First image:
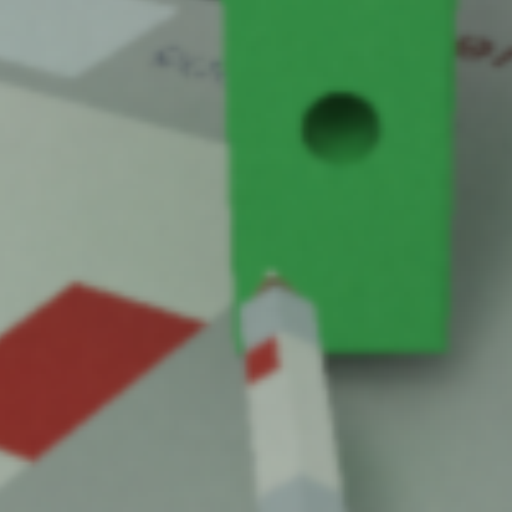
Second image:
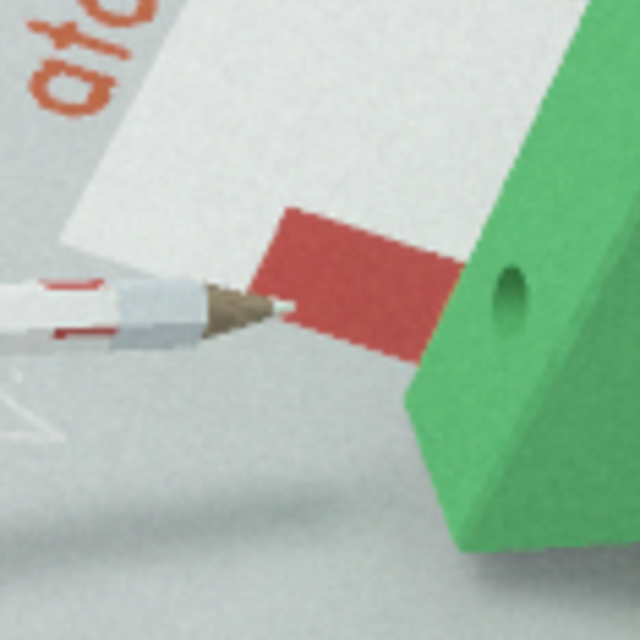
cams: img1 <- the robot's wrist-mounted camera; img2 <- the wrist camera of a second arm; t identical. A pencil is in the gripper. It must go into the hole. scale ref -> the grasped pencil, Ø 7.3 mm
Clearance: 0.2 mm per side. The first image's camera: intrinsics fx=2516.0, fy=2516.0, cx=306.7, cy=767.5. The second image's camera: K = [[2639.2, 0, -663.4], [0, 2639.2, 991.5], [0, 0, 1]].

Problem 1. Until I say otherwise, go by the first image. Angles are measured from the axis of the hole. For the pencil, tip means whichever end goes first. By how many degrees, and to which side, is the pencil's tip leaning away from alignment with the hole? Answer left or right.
4.2 degrees, left

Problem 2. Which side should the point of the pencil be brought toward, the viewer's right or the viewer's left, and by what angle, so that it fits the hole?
The viewer's right, 4.2°

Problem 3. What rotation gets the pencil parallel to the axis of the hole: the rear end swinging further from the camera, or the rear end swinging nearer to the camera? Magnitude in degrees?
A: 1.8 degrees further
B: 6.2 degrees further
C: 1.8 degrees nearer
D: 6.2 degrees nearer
B

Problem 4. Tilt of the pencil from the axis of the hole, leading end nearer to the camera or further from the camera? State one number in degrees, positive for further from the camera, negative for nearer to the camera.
6.2

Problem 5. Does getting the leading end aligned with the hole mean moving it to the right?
Yes

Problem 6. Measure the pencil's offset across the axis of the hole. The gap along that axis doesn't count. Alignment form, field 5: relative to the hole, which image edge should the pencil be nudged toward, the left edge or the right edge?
Right edge

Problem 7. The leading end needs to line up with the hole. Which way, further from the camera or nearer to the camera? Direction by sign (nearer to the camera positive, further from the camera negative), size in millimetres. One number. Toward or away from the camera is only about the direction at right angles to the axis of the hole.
6

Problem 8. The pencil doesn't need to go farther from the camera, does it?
No, it doesn't.

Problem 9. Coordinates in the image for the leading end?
[271, 275]

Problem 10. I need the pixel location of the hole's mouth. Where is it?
[340, 129]

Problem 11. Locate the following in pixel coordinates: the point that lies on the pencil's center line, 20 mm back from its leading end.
[282, 368]

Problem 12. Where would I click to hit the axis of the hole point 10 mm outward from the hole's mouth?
[340, 177]

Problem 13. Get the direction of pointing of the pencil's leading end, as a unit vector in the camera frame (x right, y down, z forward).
[-0.06, -0.56, 0.83]

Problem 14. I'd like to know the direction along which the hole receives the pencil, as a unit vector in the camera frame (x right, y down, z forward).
[0.01, -0.65, 0.76]

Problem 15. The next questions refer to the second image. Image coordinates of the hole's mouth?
[509, 304]

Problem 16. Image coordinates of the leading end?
[292, 307]

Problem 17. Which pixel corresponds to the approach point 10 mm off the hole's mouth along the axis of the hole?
[410, 310]

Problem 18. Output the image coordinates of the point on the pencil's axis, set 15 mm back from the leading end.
[155, 313]

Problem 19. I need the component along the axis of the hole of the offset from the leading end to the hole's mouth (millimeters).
19 mm

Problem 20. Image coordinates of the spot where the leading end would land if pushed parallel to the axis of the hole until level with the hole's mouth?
[473, 296]

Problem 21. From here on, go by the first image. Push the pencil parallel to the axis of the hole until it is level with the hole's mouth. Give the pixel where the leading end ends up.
[276, 179]

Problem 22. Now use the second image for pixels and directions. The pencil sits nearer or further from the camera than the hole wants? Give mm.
Further, 8 mm.

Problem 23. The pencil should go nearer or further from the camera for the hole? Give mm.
Nearer, 8 mm.
